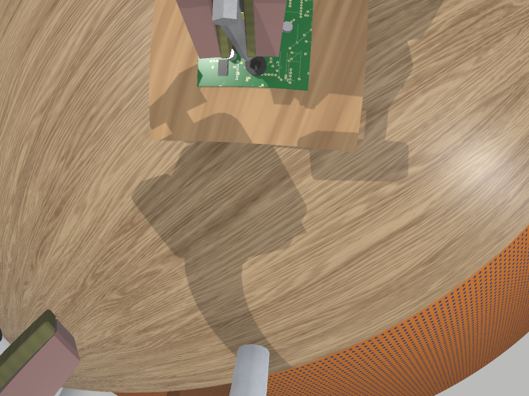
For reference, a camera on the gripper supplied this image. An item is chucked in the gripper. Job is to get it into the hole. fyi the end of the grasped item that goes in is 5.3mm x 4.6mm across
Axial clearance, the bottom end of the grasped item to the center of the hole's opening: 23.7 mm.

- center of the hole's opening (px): [255, 64]
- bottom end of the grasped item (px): [247, 54]
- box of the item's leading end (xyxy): [241, 48, 253, 60]
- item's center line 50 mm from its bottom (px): [226, 10]
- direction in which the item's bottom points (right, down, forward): [0.02, -0.38, 0.93]
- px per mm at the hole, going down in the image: 2.0
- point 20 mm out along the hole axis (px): [251, 57]
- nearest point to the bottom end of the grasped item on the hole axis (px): [250, 56]
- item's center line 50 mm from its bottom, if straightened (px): [217, 13]
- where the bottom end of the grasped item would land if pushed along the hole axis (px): [253, 63]

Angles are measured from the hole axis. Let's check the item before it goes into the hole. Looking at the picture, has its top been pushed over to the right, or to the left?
Right

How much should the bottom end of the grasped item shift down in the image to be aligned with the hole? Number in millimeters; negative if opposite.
0.7

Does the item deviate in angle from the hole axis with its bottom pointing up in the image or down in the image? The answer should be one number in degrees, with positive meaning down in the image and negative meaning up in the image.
1
